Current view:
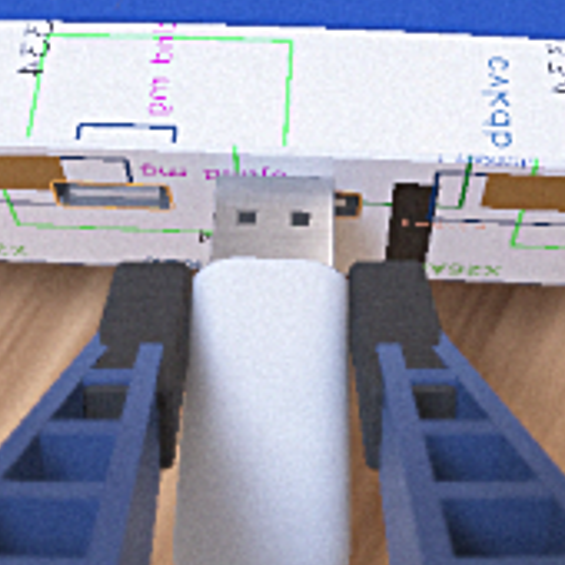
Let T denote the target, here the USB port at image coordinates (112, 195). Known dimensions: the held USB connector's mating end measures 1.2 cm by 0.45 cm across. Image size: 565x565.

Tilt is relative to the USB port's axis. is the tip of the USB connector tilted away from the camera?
yes
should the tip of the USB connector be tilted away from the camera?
no
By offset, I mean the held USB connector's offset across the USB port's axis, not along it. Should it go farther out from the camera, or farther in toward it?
Farther out from the camera, 6 mm.
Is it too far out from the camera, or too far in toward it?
Too far in toward the camera, 6 mm.
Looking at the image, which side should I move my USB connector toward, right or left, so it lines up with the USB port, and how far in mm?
Left, 17 mm
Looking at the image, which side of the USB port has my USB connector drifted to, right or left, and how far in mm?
Right, 17 mm
